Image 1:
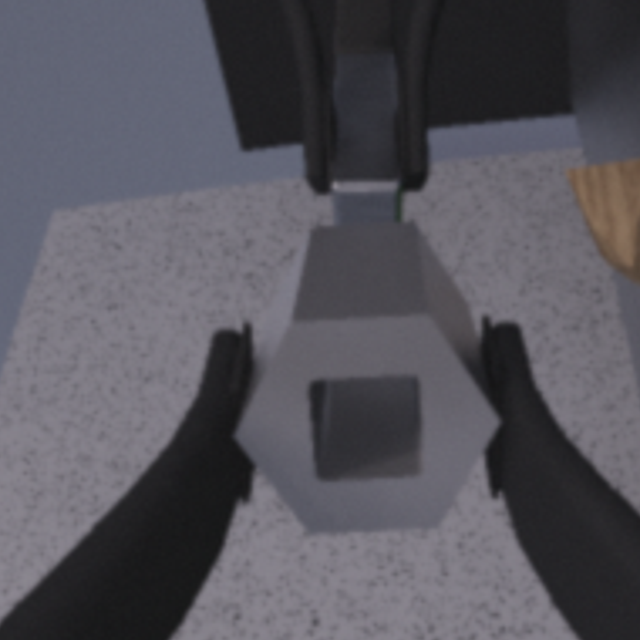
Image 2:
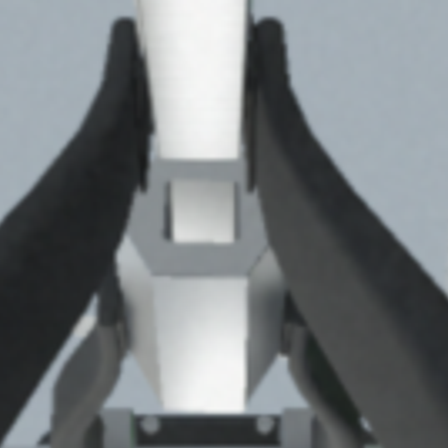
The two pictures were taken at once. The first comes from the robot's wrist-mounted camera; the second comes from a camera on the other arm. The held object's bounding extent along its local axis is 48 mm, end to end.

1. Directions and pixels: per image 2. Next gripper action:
Swing the held object's tail end 21 degrees away from the camera, pivoting on its leading end. Move the held object 4.3 mm away from the camera. Then slide it straight on.
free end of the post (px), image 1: (367, 215)
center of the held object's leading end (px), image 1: (367, 308)
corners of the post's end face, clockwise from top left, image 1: (337, 191), (396, 189), (397, 238), (340, 239)
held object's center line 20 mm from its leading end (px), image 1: (367, 350)
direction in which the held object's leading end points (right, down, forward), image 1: [-0.03, -0.35, 0.94]
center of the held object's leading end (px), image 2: (201, 210)
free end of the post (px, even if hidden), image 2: (199, 119)
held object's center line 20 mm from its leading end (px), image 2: (203, 274)
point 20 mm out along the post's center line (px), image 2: (201, 162)
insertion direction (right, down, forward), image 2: [0.00, -0.38, -0.93]
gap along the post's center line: 33.3 mm
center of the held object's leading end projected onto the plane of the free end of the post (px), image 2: (199, 146)
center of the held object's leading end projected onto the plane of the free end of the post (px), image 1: (366, 195)
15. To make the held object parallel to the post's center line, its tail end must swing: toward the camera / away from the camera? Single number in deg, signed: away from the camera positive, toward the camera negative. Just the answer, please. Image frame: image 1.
21
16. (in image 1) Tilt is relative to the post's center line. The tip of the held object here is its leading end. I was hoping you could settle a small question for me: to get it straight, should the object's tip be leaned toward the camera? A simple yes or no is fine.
Yes
